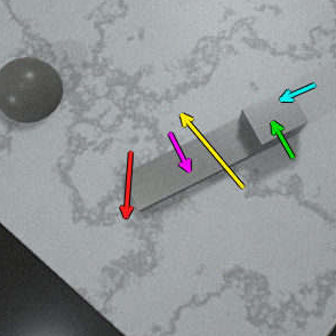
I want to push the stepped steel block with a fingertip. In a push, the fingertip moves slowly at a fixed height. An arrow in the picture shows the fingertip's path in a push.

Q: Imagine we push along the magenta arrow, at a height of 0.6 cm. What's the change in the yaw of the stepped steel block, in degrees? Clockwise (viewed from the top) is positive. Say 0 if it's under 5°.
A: -21
